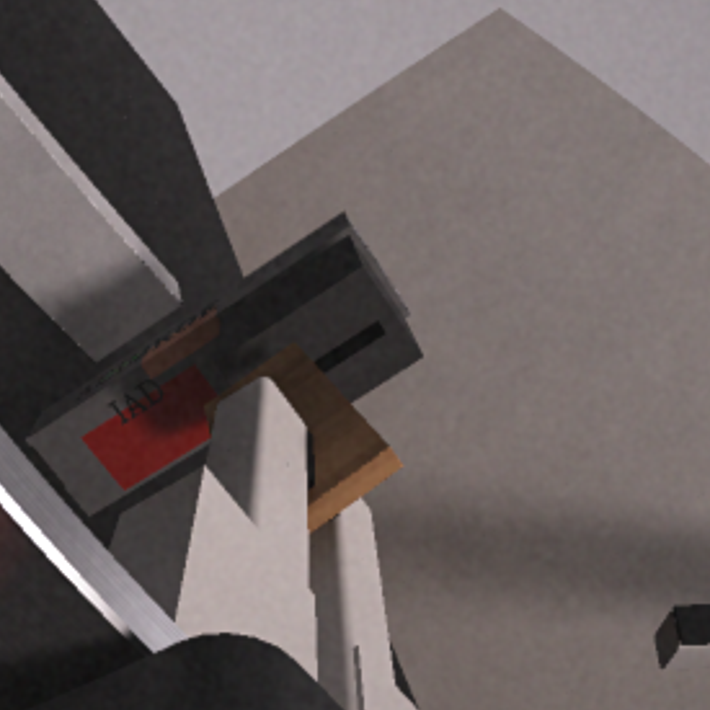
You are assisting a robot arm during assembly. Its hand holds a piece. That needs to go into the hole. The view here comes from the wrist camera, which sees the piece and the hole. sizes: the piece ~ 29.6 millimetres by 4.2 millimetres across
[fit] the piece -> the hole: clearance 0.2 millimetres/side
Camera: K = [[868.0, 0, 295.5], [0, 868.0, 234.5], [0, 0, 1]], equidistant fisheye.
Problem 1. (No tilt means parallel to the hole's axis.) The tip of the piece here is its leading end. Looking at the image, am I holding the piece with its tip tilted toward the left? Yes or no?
Yes
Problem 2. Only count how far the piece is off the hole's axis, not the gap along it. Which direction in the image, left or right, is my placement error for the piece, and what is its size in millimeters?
Left, 23.1 mm
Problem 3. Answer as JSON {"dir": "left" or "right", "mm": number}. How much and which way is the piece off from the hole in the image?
{"dir": "left", "mm": 23.1}
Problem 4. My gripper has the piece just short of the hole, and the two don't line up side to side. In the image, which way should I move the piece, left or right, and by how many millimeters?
Right, 23.1 mm
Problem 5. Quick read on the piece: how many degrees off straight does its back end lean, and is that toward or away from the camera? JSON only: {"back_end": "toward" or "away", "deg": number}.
{"back_end": "toward", "deg": 8}
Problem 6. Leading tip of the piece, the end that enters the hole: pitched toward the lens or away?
Away
